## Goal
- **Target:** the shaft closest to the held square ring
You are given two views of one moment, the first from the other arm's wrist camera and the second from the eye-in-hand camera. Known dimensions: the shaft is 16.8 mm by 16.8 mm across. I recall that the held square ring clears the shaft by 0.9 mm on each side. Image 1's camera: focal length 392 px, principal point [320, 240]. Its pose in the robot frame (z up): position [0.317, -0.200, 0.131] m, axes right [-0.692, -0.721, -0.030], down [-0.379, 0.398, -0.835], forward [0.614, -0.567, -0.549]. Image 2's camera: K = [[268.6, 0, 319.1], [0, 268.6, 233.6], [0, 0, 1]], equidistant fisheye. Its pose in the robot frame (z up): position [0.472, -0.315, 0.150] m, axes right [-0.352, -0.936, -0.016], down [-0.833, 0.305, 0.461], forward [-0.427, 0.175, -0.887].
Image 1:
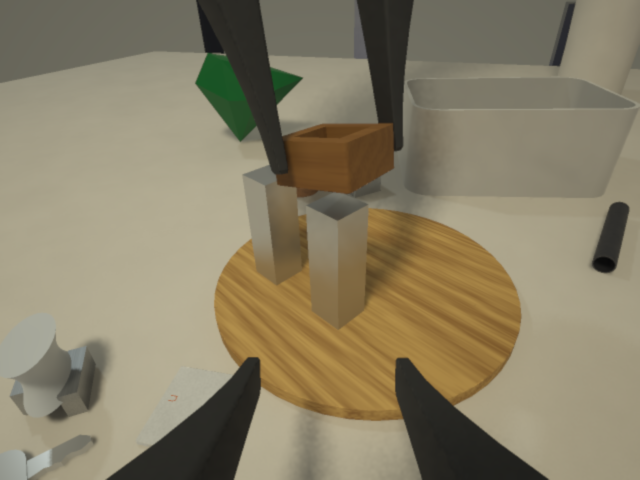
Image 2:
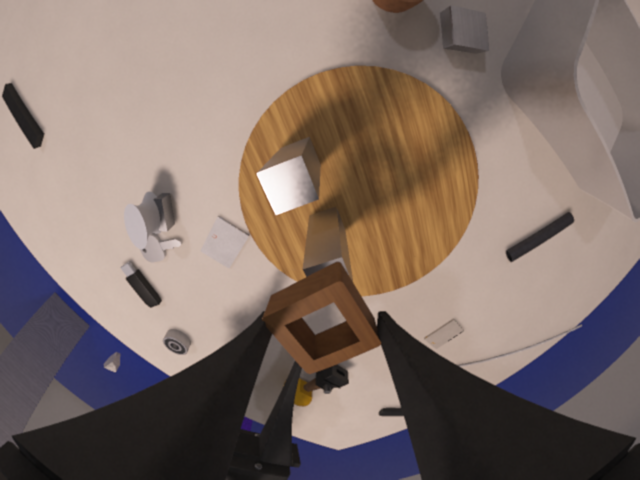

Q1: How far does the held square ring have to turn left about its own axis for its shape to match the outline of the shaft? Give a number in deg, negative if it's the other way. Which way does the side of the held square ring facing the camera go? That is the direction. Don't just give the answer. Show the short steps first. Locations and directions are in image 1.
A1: Across its leading end, its midline runs from [302, 173] to [374, 180]
Matched to the shaft, that would run from [307, 171] to [369, 182]
So it's rolled about 10° right
Final answer: +10

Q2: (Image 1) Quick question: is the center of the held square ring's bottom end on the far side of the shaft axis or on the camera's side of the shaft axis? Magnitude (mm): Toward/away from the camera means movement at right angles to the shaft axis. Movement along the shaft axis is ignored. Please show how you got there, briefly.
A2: Image 1: leading end at [336, 176], shaft at [337, 204]
Image 2: leading end at [323, 308], shaft at [328, 279]
Let g be the gap along the axis, d the offset away from image 1's camera, and s the offset to the right in image 1
s ≈ -0.2 mm
In image 1 it looks 9.8 mm out along the axis: 0.88 g + 0.47 d = 9.8
In image 2 it looks 11.4 mm out along the axis: 0.6 g - 0.71 d + 0.36 s = 11.4
Solving: g = 13.6 mm, d = -4.6 mm
Final answer: camera's side, 4.6 mm

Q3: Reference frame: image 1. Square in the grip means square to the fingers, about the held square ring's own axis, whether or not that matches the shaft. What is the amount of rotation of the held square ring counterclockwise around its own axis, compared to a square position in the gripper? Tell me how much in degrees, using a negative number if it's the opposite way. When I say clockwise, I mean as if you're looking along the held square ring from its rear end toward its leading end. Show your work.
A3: Across its leading end, its midline runs from [302, 173] to [374, 180]
Square in the fingers, that would run from [319, 168] to [357, 186]
So it's rolled about 30° counterclockwise
Final answer: +30

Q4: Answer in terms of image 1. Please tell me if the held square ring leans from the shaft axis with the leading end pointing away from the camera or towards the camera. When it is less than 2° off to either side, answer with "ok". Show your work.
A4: If it were straight, the held square ring would be seen about 66° from end-on
It's seen about 74° from end-on
Its rear end leans 74 - 66 = 8° away from the camera, so its leading end points towards the camera
Final answer: towards

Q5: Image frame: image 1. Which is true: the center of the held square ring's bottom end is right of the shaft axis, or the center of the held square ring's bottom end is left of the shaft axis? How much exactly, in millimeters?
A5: left, 0.2 mm

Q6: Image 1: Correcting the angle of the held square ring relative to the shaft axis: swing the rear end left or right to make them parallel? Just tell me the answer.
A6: right

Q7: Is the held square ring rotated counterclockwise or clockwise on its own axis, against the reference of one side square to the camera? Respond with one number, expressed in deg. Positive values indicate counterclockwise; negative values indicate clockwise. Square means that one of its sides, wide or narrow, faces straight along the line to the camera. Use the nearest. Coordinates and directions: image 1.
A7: -36

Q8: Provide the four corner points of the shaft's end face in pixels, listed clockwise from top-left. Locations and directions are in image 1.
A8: [305, 205], [336, 190], [368, 204], [337, 220]

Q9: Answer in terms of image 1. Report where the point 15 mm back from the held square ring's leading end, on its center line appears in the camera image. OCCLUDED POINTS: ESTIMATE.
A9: [332, 132]

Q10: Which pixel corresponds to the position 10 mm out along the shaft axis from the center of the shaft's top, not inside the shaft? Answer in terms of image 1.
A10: [337, 180]

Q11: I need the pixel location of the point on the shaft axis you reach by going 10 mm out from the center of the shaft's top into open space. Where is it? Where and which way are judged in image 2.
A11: [329, 294]

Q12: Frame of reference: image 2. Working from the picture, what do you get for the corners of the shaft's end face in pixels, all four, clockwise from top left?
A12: [302, 269], [342, 257], [354, 288], [317, 298]

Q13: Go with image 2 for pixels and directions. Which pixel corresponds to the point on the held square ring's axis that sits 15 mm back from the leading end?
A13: [322, 333]

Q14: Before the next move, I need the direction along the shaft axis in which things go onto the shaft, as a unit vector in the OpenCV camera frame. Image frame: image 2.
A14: [0.02, -0.46, 0.89]

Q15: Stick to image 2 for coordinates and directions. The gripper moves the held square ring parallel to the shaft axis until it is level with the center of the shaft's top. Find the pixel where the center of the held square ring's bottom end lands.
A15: [323, 286]

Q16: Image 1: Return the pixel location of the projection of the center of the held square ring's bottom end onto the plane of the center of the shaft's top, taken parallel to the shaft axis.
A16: [336, 210]

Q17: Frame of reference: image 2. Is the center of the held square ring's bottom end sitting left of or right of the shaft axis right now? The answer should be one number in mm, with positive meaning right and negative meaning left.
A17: -2.2

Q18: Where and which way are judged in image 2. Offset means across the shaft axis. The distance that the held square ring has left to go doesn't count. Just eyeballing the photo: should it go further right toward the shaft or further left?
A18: It should go further right.
